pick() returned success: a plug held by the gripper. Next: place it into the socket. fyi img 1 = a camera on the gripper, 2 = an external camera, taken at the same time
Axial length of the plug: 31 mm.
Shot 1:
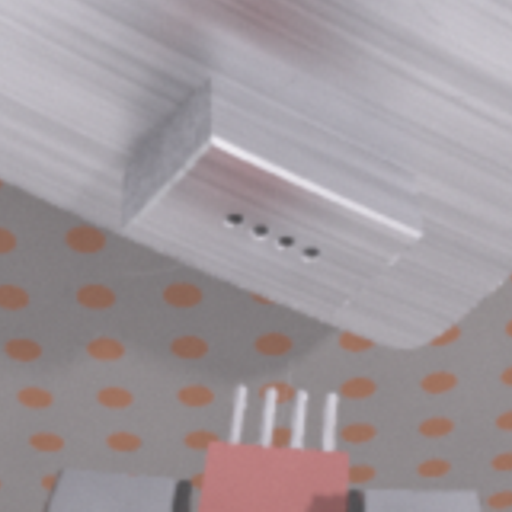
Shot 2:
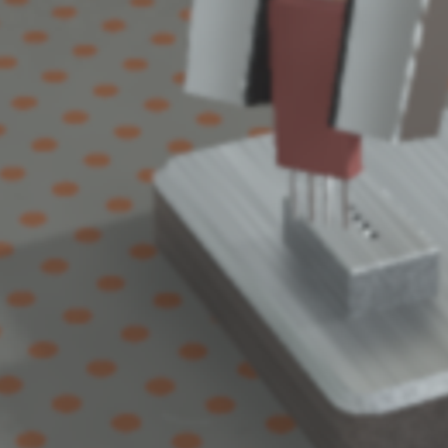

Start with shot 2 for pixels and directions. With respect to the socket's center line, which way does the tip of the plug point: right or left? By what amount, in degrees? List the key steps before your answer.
Tip at [321, 223]
20 mm back along its center line: [315, 81]
If it were straight, that would be at [323, 92]
The difference has a component of 7.8 px left
At about 7.78 px/mm, that's 7.8 / 7.78 = 1.0 mm
Its back end leans asin(1.0 / 20) = 3° that way, so its tip points right
Final answer: 3° right
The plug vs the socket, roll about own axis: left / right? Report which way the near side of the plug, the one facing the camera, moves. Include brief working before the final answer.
Across its tip, its midline runs from [293, 217] to [349, 228]
Matched to the socket, that would run from [307, 211] to [335, 234]
So it's rolled about 33° right
Final answer: right
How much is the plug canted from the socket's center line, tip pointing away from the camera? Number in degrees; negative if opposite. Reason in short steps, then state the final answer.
If it were straight, the plug would be seen about 57° from end-on
It's seen about 66° from end-on
Its back end leans 66 - 57 = 9° away from the camera, so its tip points toward the camera
Final answer: -9
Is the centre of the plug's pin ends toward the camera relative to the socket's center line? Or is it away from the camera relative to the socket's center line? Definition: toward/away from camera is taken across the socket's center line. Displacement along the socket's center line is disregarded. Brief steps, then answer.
Shot 2: tip at [321, 223], socket at [360, 221]
Shot 1: tip at [285, 393], socket at [273, 237]
Let g be the gap along the axis, d the offset away from shot 2's camera, and s the offset to the right in shot 2
s ≈ -5.2 mm
In shot 2 it looks -0.4 mm out along the axis: 0.84 g + 0.55 d = -0.4
In shot 1 it looks 13.6 mm out along the axis: 0.74 g - 0.6 d - 0.3 s = 13.6
Solving: g = 7.0 mm, d = -11.4 mm
Final answer: toward
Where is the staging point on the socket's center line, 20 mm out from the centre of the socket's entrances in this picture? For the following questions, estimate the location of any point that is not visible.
[363, 94]
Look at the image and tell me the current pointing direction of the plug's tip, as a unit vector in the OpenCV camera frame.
[0.02, 0.92, 0.39]
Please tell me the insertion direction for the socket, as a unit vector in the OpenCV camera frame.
[-0.04, 0.85, 0.53]
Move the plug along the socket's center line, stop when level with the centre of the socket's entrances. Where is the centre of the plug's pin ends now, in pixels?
[320, 267]
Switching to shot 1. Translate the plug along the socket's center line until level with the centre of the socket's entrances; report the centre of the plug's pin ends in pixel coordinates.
[282, 330]
